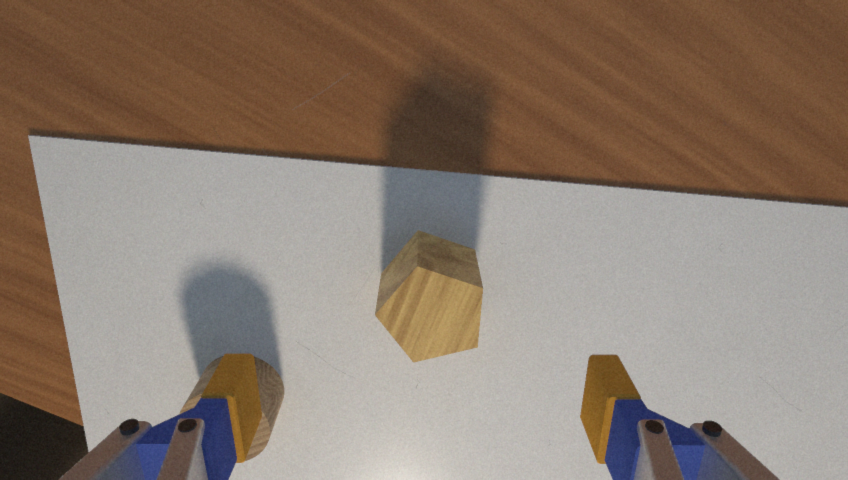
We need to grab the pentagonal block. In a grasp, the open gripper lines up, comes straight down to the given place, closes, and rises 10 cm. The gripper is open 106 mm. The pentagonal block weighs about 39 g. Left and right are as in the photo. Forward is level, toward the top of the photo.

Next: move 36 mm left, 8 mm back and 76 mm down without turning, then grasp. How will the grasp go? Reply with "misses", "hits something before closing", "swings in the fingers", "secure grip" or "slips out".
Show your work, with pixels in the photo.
Open fingertips: (226, 295) and (458, 296)
Their height above the table: 29 mm
Way in: a finger hits the pentagonal block at (462, 334).
Answer: hits something before closing
